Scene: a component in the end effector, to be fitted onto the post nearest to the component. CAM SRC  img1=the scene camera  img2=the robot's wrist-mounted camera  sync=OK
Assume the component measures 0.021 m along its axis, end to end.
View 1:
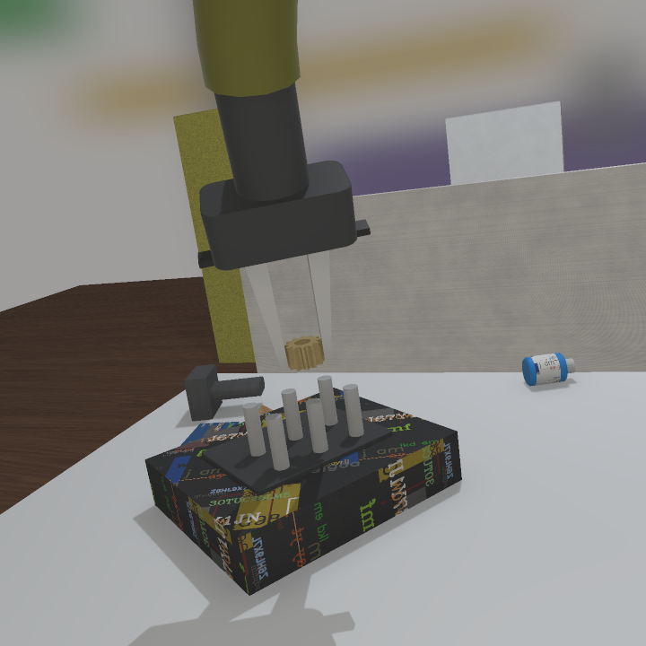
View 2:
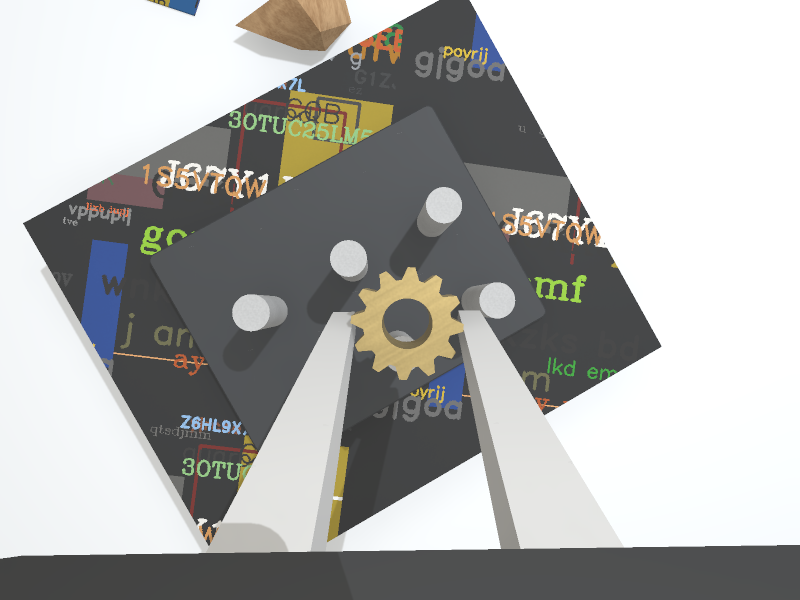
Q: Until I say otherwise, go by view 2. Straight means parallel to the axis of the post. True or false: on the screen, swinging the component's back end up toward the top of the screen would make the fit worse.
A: False
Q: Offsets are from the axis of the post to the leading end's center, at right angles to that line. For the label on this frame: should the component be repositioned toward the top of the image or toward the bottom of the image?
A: Bottom
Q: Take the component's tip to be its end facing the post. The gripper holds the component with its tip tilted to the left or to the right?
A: The tip is tilted to the right.
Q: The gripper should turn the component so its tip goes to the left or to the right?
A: So the tip goes to the left.
